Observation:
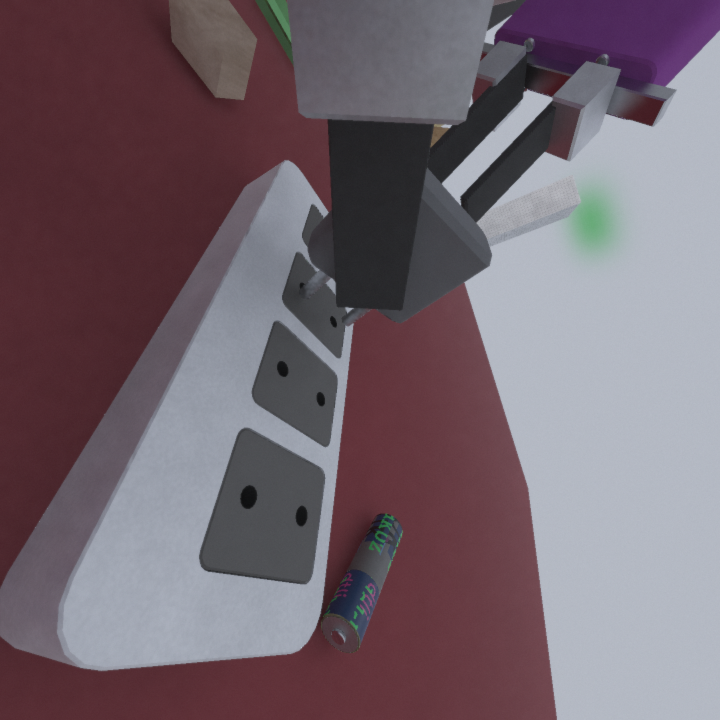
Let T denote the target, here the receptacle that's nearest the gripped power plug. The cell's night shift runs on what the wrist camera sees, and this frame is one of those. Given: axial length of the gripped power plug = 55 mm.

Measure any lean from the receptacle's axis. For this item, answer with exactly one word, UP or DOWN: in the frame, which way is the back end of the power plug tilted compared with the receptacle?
UP
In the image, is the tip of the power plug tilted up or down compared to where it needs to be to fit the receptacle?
down
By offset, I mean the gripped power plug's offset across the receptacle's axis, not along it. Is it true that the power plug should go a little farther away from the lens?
Yes
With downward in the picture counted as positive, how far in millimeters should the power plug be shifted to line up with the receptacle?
-2 mm
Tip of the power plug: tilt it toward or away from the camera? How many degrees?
Toward, 10.5°
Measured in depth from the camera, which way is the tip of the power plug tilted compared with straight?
Away from the camera
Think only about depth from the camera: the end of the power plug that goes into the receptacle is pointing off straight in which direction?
Away from the camera
